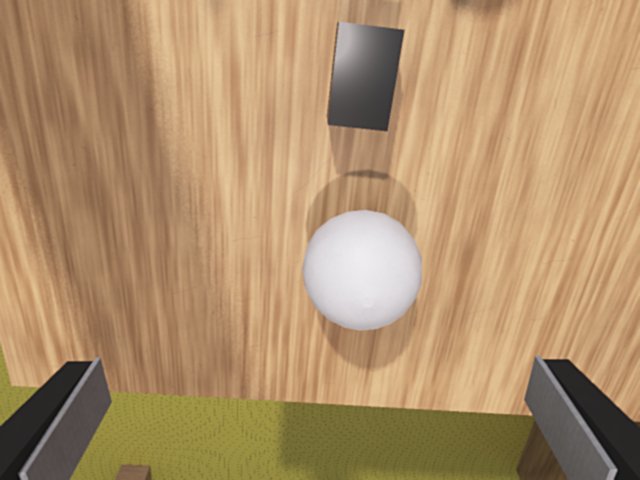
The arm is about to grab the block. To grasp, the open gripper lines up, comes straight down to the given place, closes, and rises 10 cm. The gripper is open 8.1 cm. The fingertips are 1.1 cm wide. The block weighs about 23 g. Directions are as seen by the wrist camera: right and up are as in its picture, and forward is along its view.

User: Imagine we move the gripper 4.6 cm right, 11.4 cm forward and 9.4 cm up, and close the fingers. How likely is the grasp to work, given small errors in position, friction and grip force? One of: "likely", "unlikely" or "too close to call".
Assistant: too close to call

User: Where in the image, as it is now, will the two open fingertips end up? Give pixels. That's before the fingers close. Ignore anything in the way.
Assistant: (332, 88) and (514, 88)

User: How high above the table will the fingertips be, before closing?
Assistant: 1.4 cm

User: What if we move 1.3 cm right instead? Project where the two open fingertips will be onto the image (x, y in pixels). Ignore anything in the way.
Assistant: (175, 379) and (597, 377)

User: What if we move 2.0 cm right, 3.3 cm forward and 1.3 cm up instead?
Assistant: (242, 291) and (548, 290)

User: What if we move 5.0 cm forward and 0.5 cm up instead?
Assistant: (184, 310) and (452, 309)

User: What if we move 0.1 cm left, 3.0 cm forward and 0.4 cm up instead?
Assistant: (157, 326) and (471, 325)

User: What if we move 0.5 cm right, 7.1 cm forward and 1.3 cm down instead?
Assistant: (217, 354) and (449, 353)

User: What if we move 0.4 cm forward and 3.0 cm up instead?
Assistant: (117, 221) and (518, 220)
